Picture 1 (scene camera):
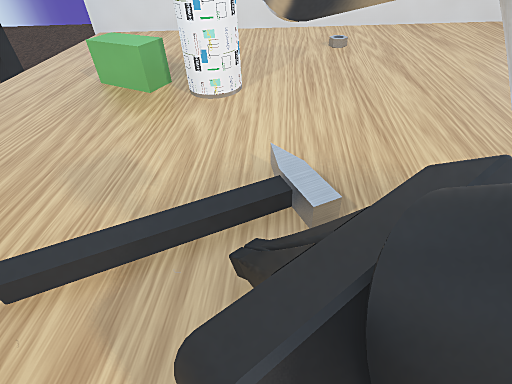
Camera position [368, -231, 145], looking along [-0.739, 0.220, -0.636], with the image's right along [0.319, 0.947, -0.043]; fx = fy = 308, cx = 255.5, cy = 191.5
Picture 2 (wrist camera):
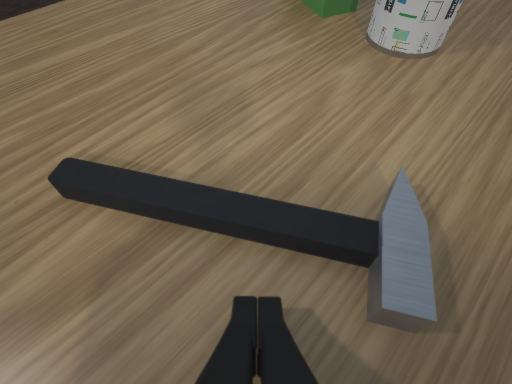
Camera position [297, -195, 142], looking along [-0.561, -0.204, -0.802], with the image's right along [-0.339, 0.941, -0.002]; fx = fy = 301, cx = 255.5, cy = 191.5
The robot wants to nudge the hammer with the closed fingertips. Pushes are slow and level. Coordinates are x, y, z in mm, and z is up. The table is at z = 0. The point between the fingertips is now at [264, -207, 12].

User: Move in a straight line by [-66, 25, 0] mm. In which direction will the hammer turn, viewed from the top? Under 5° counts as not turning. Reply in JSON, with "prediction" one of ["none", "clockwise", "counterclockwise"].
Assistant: {"prediction": "clockwise"}

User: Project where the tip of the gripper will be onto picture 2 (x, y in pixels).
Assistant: [344, 202]

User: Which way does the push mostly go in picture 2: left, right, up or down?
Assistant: up
